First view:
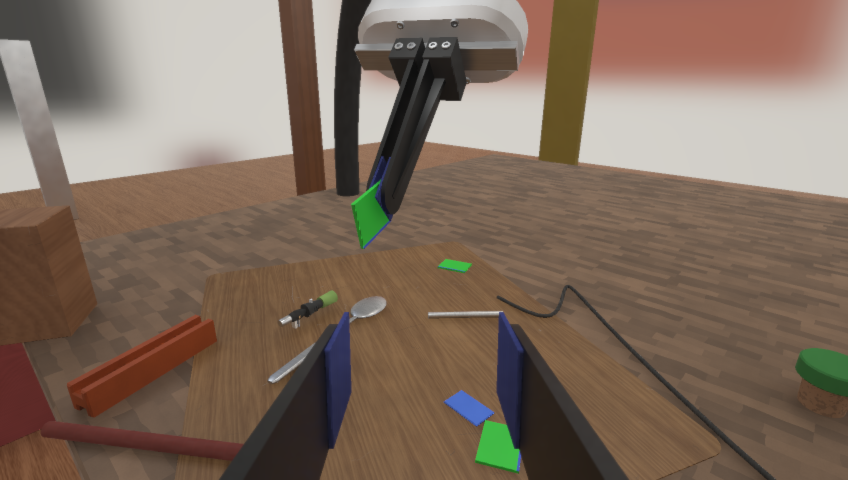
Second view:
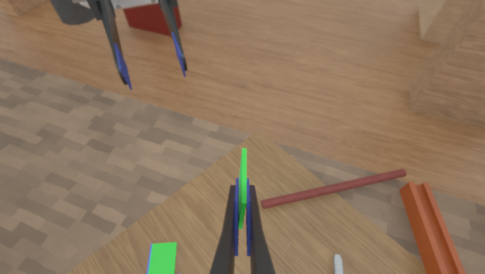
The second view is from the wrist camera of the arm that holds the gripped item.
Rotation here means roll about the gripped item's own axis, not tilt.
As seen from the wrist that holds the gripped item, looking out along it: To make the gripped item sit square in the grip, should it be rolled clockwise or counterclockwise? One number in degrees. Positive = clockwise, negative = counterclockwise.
-4
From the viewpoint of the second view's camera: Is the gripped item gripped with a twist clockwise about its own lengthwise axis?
Yes
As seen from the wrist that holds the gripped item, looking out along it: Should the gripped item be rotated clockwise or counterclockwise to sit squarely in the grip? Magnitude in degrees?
4 degrees counterclockwise
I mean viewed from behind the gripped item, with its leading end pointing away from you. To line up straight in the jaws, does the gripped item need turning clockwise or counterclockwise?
Counterclockwise
